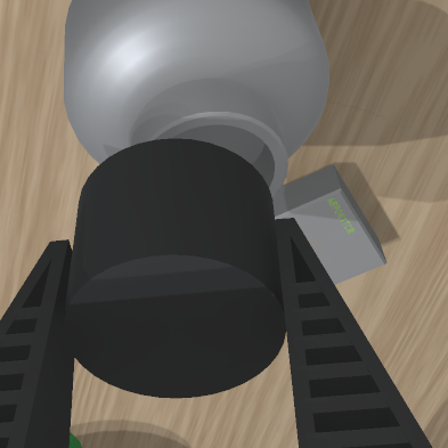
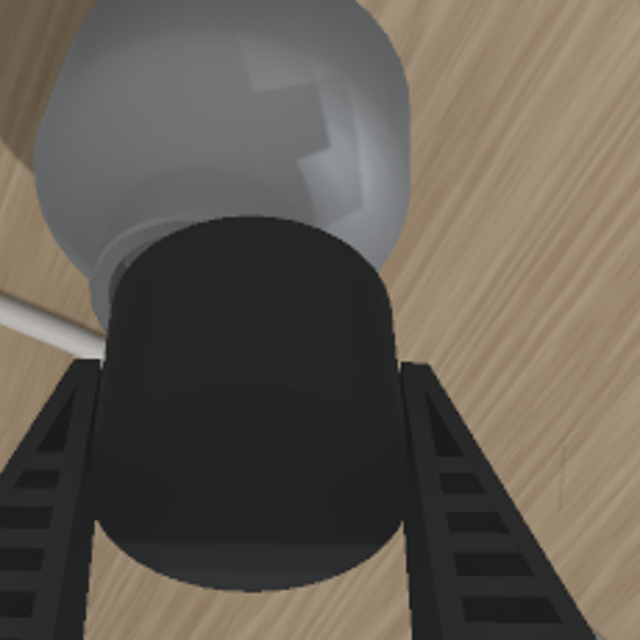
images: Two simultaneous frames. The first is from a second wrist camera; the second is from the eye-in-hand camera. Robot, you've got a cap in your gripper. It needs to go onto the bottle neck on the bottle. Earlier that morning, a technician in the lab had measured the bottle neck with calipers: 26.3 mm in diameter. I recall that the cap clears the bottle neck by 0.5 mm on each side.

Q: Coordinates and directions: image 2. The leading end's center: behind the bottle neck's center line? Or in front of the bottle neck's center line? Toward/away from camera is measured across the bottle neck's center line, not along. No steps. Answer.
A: In front
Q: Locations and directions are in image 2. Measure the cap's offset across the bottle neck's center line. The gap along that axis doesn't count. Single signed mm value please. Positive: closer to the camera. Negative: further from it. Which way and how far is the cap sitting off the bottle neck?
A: 3
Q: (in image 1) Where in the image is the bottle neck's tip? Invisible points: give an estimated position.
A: x=211, y=174
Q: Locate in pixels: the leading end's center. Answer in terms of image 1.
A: x=175, y=211
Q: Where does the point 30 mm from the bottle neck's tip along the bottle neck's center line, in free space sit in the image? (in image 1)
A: x=235, y=318
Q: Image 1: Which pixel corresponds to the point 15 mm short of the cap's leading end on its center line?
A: x=175, y=281
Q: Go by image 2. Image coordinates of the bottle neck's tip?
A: x=197, y=303
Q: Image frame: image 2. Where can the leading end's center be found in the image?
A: x=251, y=322
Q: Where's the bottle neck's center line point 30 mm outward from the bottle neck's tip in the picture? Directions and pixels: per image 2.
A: x=159, y=507
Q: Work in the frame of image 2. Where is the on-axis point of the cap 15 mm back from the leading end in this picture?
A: x=250, y=423
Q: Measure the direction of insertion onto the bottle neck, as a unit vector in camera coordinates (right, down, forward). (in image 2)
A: [0.10, -0.57, 0.82]
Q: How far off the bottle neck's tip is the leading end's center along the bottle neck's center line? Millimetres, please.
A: 5 mm
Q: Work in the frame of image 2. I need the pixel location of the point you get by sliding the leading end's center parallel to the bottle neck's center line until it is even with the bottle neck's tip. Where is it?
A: x=255, y=293
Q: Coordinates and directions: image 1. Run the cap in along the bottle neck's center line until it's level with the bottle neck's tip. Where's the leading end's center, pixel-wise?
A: x=173, y=190
